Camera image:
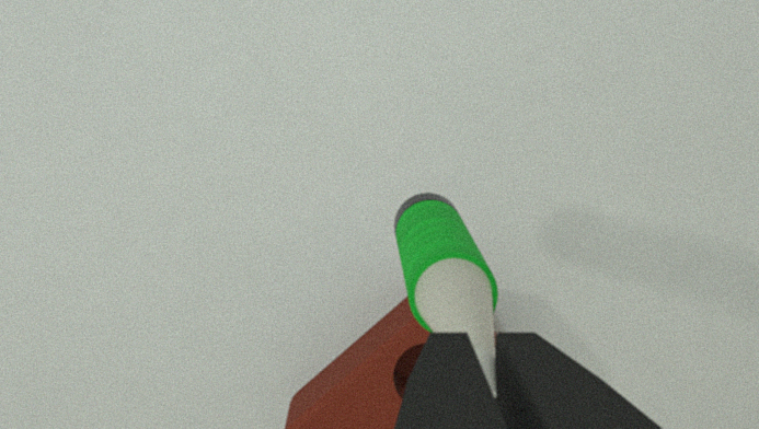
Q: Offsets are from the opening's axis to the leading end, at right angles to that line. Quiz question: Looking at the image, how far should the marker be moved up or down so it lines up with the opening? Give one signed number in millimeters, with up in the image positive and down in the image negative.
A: -44.2 mm

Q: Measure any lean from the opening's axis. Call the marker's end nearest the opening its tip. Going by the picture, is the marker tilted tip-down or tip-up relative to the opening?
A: tip-up

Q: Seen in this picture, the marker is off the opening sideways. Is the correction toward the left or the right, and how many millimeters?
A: Toward the right, 1.6 mm

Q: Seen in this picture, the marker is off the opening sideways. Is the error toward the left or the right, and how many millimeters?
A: Toward the left, 1.6 mm

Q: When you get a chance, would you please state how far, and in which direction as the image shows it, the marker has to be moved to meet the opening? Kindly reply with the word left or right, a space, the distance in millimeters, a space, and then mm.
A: right 1.6 mm
